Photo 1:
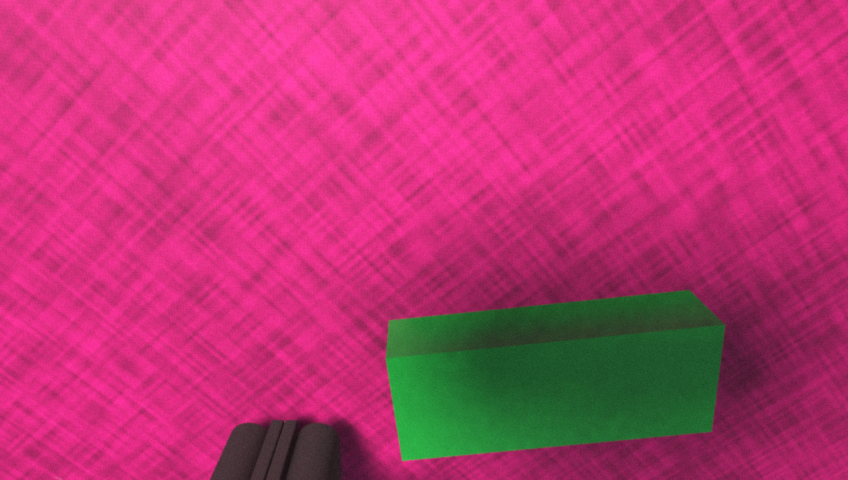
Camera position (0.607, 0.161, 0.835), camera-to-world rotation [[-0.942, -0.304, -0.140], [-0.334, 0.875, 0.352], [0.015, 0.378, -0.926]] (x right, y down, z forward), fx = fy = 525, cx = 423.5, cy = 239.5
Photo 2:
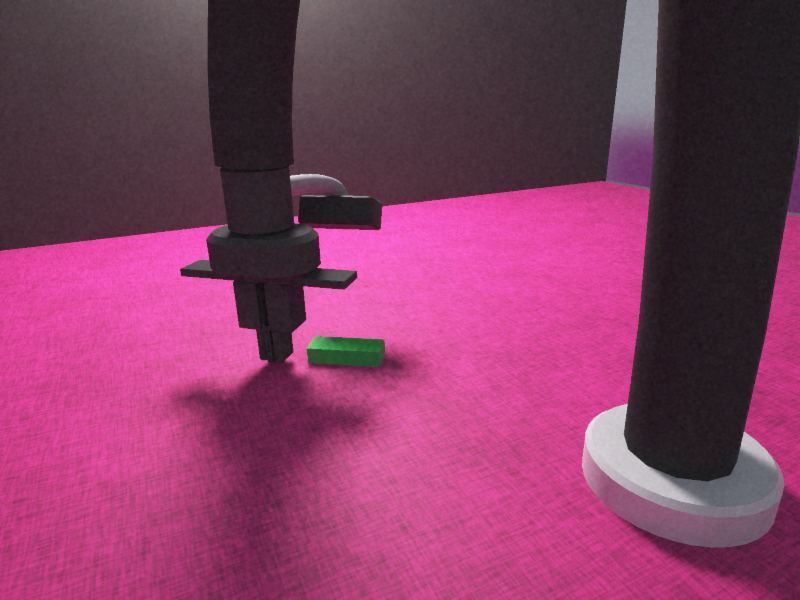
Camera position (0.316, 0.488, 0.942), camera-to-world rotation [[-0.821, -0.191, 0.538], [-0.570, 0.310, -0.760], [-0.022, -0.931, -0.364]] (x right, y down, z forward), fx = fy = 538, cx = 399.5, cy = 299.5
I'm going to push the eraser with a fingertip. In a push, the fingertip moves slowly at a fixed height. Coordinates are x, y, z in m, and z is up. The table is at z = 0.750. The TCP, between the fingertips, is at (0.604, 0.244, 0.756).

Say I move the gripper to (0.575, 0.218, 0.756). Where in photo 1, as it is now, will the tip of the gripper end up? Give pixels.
(476, 398)

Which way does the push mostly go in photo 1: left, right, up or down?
right

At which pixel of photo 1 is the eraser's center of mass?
(546, 374)

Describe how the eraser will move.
It slides along with almost no turn.
